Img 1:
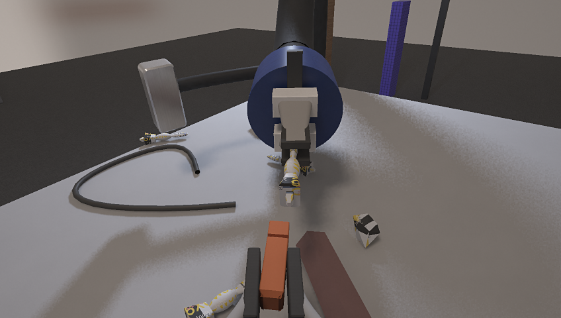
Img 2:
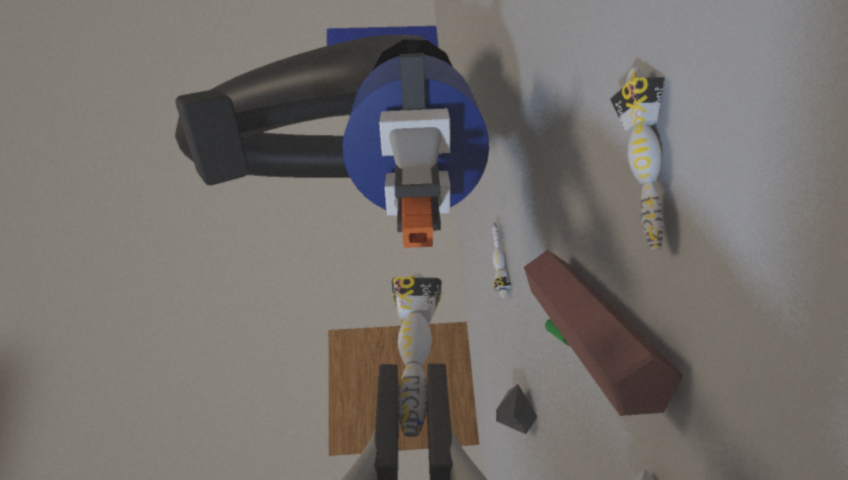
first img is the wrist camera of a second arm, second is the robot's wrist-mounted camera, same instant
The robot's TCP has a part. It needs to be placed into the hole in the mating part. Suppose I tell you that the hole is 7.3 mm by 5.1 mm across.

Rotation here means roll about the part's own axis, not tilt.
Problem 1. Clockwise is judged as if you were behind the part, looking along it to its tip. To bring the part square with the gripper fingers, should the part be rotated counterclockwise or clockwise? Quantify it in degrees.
0 degrees

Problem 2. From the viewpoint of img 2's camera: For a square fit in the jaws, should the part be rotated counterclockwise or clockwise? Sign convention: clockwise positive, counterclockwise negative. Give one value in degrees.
0
